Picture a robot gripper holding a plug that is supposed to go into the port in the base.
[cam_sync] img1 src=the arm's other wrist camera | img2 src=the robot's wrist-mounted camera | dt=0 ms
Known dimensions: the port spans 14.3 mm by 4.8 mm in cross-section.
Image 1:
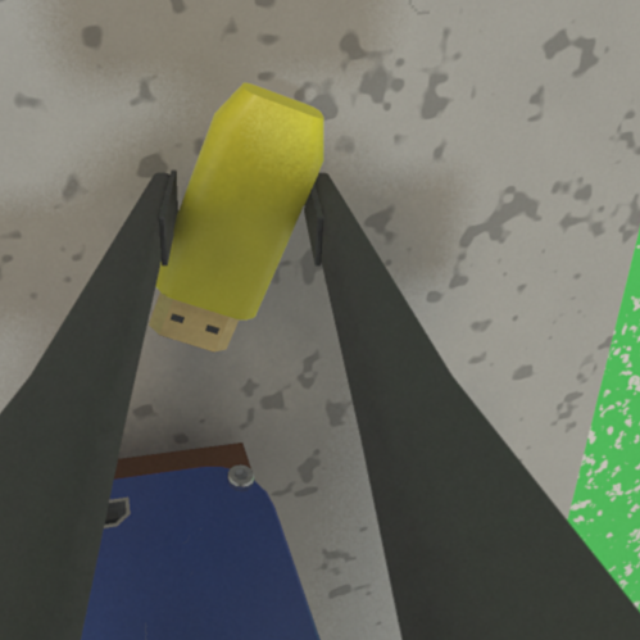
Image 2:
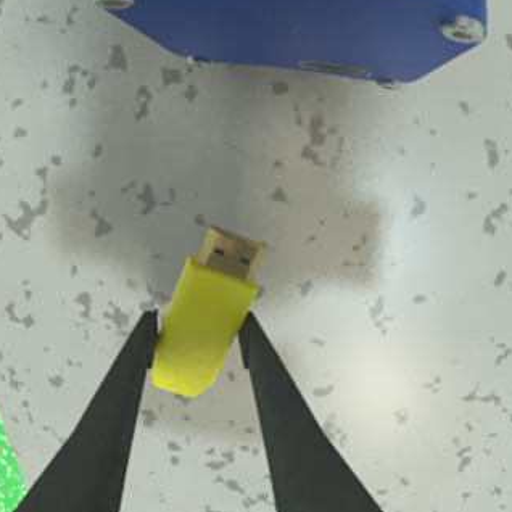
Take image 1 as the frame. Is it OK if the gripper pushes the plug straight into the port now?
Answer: No. Swing the plug's back end 16 degrees to the left, pivoting on its tip. Twist it 14 degrees anticlockwise, as seen from its back end. Move the plug 17.2 mm to the left and 0.5 mm nearer to the camera. Then slide it straight in.
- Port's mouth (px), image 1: [88, 516]
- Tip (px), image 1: [187, 337]
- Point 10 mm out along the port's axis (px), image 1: [87, 478]
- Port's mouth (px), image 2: [335, 67]
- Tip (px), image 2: [238, 236]
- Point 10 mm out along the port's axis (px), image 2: [331, 111]
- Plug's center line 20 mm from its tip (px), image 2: [206, 310]
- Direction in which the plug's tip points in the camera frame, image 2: [0.35, -0.83, -0.44]
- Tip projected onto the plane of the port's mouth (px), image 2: [256, 57]
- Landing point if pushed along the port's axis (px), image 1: [178, 508]
